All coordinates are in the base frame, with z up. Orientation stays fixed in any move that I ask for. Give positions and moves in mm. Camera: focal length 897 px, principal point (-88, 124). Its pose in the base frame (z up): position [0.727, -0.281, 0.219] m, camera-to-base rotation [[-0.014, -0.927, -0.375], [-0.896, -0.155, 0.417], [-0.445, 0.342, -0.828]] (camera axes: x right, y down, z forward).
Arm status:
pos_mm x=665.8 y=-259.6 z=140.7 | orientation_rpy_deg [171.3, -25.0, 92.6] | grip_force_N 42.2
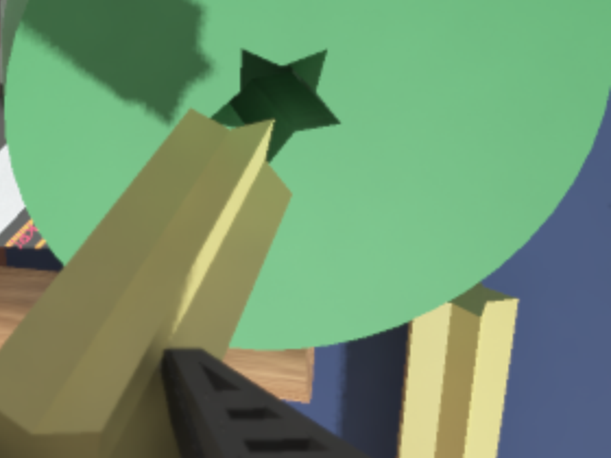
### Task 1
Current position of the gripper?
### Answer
x=665.8 y=-259.6 z=140.7
